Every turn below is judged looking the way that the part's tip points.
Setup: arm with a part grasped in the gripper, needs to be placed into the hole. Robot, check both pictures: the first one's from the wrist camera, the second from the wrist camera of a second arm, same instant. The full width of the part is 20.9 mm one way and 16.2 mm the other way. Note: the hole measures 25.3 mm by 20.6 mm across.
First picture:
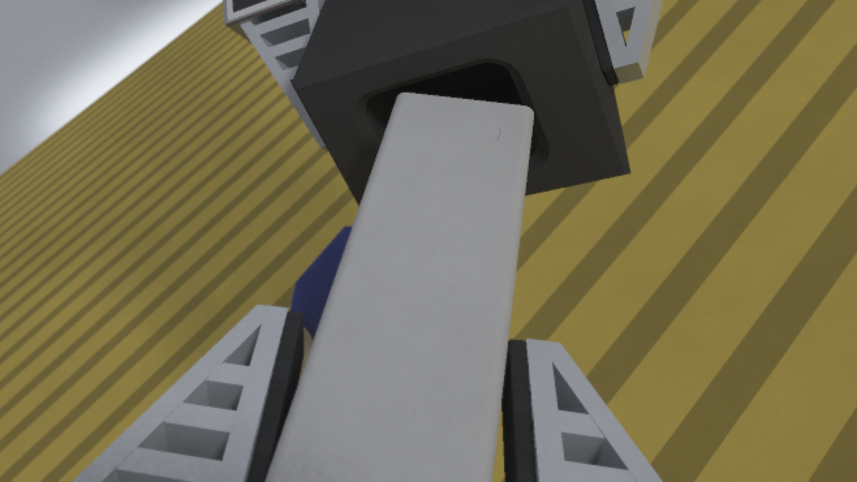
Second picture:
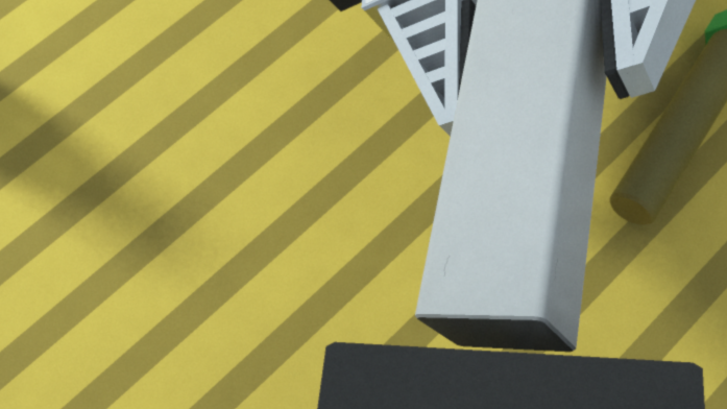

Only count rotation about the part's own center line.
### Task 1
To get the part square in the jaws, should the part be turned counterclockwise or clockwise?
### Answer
clockwise
